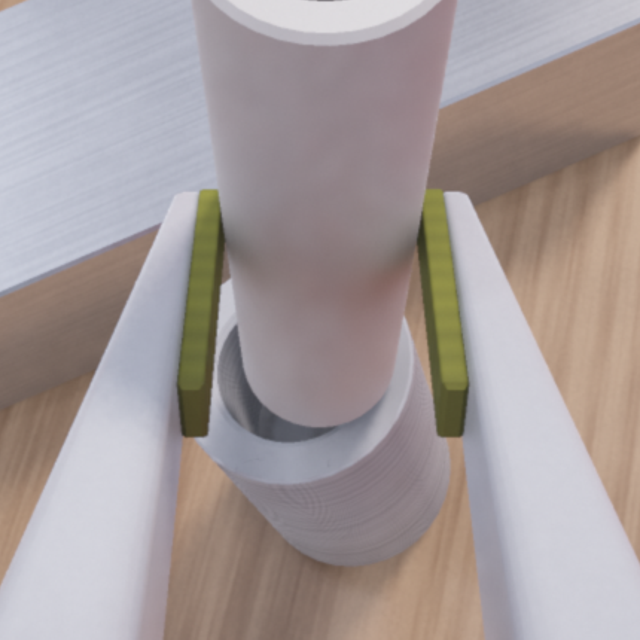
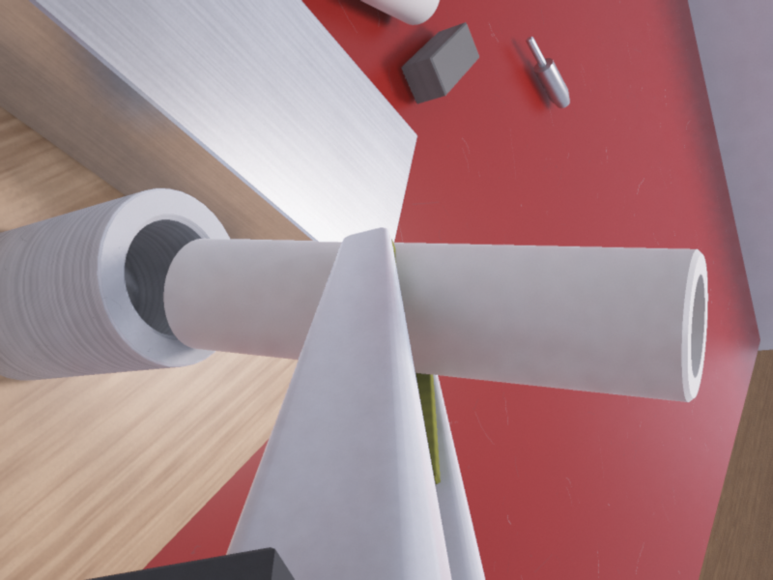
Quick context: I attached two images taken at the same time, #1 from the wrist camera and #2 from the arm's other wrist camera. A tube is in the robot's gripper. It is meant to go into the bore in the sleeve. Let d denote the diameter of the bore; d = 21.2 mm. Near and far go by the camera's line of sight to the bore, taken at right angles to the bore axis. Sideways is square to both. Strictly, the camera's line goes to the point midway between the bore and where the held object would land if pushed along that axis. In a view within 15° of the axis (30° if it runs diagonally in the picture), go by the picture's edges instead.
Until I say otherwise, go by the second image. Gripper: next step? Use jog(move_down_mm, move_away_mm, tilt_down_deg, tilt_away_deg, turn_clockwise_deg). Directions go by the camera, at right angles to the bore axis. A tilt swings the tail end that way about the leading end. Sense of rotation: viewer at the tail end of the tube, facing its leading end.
jog(-3.8, -2.1, -10, -5, 0)
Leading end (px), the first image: (319, 352)
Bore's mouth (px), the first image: (292, 363)
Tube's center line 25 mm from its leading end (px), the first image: (320, 272)
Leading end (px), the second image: (203, 293)
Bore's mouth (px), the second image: (177, 276)
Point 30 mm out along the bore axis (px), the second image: (303, 253)
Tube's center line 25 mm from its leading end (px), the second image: (320, 301)
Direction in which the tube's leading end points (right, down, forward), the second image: [-0.88, -0.05, 0.47]
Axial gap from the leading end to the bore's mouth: 3.6 mm
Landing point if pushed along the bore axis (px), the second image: (190, 296)
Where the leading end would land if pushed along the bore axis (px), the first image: (324, 363)

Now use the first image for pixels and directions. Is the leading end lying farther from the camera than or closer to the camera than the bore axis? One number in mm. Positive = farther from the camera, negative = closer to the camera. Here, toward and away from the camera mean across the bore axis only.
-2.3

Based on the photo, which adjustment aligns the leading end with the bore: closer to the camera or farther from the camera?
Farther

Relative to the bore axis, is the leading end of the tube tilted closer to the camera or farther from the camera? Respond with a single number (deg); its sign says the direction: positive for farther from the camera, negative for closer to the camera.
6

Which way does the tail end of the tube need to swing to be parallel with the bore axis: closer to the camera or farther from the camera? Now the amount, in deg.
6° farther
